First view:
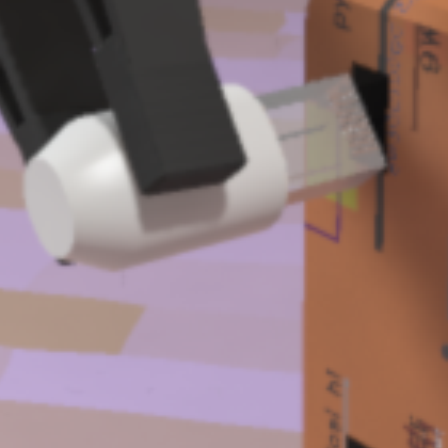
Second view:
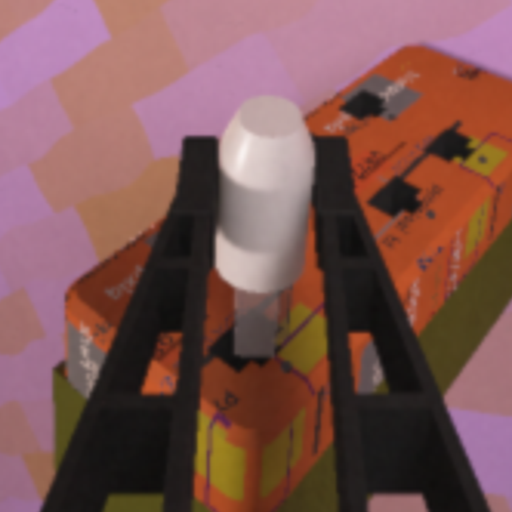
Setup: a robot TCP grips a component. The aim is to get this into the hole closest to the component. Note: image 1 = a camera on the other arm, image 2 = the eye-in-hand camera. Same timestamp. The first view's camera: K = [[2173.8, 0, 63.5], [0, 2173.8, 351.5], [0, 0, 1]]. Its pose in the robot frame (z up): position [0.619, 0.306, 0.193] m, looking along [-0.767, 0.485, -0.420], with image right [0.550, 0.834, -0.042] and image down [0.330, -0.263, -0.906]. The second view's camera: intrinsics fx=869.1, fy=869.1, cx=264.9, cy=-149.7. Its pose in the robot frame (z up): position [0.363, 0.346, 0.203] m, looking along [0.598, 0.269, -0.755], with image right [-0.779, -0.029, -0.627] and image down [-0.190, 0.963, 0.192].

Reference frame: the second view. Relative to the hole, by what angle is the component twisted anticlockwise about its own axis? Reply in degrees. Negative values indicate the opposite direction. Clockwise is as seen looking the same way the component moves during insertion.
39
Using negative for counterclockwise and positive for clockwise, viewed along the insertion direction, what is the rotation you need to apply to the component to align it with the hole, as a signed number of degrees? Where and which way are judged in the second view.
+39°
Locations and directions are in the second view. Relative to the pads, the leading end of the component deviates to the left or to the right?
left
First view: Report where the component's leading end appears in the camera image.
(354, 130)
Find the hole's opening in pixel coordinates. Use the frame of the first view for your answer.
(369, 117)
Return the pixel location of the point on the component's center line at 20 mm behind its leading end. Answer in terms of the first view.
(211, 166)
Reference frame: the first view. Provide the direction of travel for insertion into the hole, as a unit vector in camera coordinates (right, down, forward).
[0.85, -0.25, 0.46]
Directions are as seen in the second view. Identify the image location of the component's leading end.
(254, 327)
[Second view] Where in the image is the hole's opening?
(245, 338)
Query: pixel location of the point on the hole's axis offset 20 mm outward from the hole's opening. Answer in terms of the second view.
(251, 239)
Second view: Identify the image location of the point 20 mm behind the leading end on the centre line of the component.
(261, 229)
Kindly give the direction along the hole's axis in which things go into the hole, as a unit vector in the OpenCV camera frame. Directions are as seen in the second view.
[-0.05, 0.96, 0.29]
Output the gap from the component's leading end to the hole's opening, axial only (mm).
1.7
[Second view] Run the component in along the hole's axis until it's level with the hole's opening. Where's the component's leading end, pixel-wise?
(253, 335)
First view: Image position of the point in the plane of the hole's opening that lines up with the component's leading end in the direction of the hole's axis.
(365, 127)
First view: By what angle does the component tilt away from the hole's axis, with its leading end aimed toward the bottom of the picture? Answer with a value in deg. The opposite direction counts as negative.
0
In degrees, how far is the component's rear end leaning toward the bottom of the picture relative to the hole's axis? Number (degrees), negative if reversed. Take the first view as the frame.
0
